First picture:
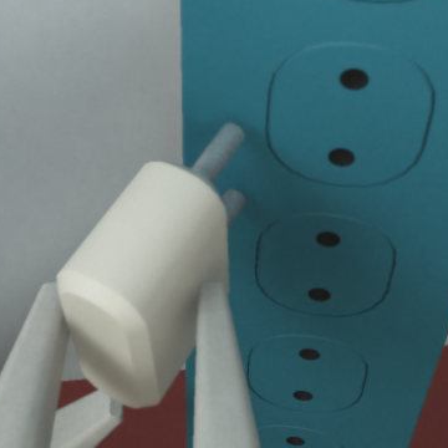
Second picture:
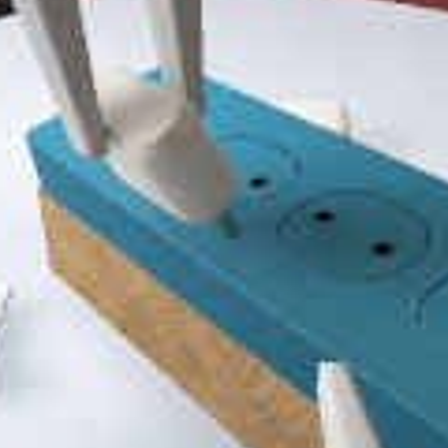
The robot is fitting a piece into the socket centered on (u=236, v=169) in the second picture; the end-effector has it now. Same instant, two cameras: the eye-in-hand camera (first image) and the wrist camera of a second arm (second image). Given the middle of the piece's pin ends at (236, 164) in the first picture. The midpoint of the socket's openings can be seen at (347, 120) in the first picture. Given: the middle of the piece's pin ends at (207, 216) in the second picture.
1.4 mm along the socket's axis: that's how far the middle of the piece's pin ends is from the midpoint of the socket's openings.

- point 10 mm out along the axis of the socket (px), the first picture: (344, 162)
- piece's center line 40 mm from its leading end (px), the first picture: (112, 339)
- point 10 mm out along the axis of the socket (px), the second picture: (229, 136)
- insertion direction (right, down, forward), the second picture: [0.19, 0.83, 0.52]
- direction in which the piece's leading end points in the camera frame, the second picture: [0.42, 0.58, 0.69]
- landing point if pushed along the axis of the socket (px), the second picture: (208, 221)
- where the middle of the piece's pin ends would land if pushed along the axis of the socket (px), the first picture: (237, 158)
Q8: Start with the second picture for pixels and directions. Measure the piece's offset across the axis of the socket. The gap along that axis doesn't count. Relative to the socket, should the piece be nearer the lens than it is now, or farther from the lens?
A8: Farther
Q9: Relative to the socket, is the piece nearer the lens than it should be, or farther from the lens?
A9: Nearer
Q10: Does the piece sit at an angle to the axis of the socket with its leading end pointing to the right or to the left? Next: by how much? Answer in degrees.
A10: right, 16°
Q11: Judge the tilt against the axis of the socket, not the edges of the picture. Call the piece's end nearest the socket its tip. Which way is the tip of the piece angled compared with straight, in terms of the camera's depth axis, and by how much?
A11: Away from the camera, 15°
